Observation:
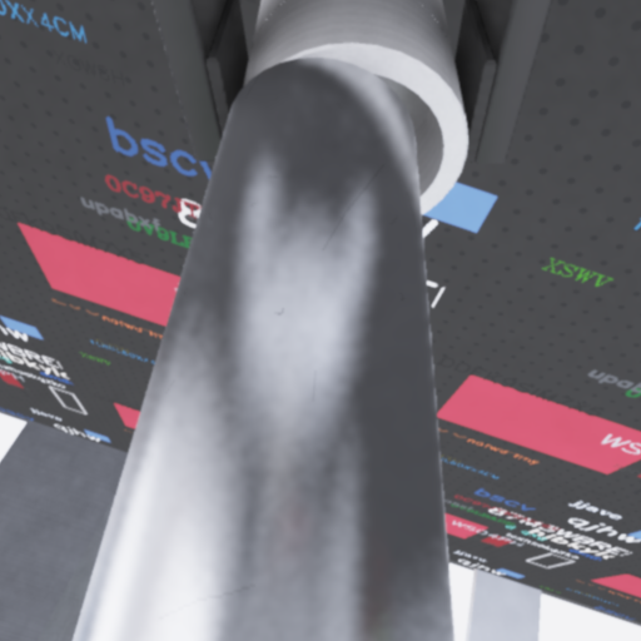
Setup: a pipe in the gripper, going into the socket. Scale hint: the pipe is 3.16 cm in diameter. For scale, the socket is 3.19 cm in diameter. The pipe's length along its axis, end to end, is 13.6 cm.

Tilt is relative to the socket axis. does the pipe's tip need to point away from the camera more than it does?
no
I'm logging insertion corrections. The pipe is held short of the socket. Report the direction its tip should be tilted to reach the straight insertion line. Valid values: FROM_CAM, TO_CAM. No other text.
TO_CAM
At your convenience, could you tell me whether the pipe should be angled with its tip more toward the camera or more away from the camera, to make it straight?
Toward
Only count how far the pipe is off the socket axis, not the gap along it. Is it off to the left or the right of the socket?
left
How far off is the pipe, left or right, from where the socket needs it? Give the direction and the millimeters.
5.2 mm left
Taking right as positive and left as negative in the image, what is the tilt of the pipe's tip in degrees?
2°
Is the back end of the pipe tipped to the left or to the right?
left
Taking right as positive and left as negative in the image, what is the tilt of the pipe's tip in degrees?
2°
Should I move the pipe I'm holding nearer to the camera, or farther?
I should move it farther.
